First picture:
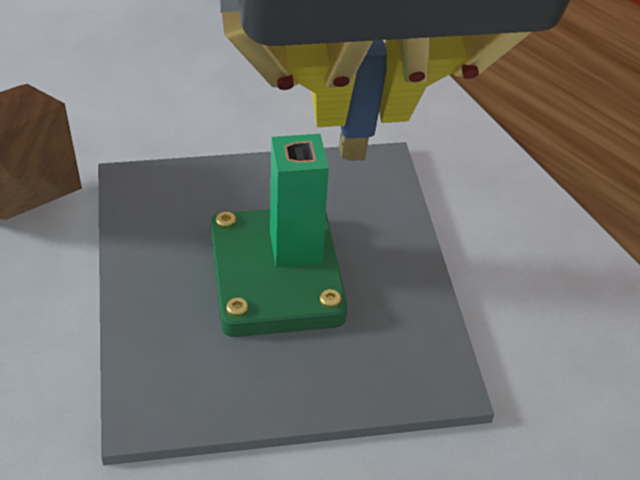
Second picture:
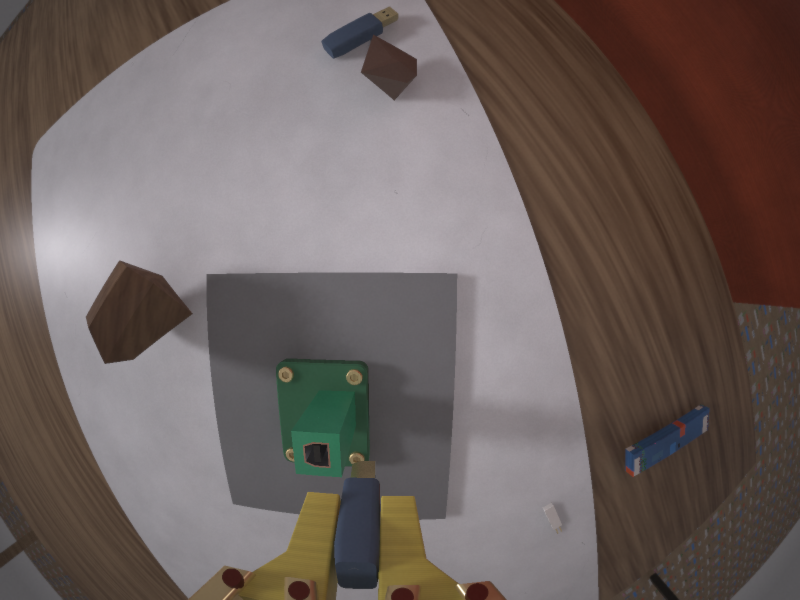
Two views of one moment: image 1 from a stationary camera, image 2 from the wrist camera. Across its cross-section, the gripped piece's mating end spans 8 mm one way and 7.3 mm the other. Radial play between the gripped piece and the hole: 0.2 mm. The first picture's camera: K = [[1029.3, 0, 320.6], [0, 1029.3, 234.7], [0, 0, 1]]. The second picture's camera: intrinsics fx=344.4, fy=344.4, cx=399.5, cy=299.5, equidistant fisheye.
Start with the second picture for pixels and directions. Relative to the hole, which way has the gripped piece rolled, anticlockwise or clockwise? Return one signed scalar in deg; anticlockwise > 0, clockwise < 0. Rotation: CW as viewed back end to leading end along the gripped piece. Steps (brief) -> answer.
Across its leading end, its midline runs from [352, 470] to [375, 470]
Matched to the hole, that would run from [352, 470] to [375, 470]
So it's rolled about 0°
=> 0
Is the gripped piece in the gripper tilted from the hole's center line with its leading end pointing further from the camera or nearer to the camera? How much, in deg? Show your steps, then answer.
If it were straight, the gripped piece would be seen about 32° from end-on
It's seen about 36° from end-on
Its back end leans 36 - 32 = 4° further from the camera, so its leading end points nearer to the camera
=> nearer, 4 degrees
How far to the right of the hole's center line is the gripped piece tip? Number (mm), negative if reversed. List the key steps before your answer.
Leading end at [364, 470], hole at [316, 454]
Gap along the axis ≈ 2.0 mm
Pushed straight in, it lands at [364, 467]
Its miss has a component of 49.7 px to the right
Scale that way ≈ 3.07 px/mm
Offset = 49.7 / 3.07 = 16.2 mm
=> 16.2
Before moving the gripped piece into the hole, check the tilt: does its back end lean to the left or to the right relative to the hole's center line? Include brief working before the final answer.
Leading end at [364, 470]
30 mm back along its center line: [359, 535]
If it were straight, that would be at [354, 529]
The difference has a component of 6.7 px to the right
At about 4.03 px/mm, that's 6.7 / 4.03 = 1.7 mm
Its back end leans asin(1.7 / 30) = 3° that way, so its leading end points to the left
=> right
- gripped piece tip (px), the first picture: [351, 152]
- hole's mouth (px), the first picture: [299, 152]
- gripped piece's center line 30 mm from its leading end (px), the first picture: [363, 79]
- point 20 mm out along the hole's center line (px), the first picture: [301, 102]
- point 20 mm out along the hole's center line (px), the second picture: [301, 487]
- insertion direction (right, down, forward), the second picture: [-0.01, -0.05, 1.00]
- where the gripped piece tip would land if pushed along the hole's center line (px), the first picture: [351, 156]
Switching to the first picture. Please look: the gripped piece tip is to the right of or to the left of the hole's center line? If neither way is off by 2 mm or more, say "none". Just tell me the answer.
right
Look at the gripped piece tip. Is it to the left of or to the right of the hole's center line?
right
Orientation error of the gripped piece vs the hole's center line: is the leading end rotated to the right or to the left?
left
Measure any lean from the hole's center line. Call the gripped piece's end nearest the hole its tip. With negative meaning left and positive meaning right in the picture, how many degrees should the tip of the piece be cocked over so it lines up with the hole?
3°
